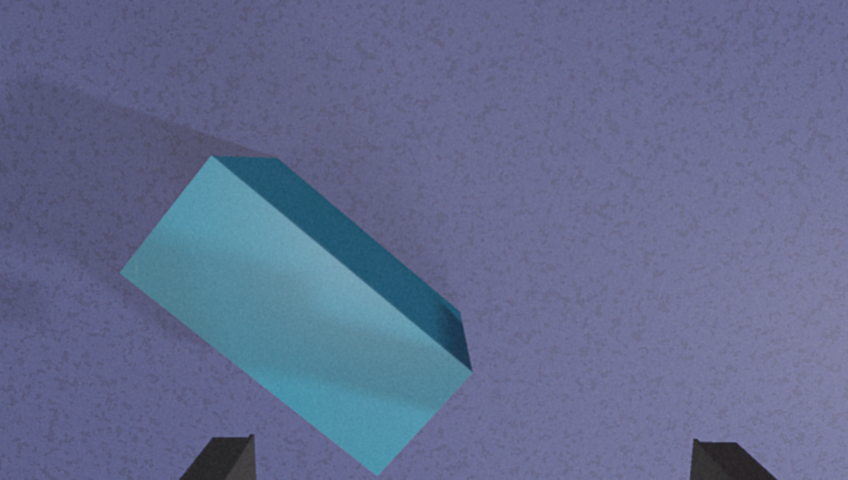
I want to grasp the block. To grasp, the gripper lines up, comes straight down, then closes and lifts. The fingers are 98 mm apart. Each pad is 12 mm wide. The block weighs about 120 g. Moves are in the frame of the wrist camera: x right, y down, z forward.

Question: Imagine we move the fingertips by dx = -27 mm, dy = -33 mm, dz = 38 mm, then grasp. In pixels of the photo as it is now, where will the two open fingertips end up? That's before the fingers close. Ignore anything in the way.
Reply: (208, 295) and (535, 297)

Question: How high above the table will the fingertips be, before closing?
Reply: 13 mm

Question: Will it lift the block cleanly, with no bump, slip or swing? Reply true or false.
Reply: true

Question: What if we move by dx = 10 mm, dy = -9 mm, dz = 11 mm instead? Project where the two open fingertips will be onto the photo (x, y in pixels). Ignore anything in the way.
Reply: (310, 402) and (708, 406)

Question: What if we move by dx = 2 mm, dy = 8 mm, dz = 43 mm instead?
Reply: (309, 426) and (626, 429)
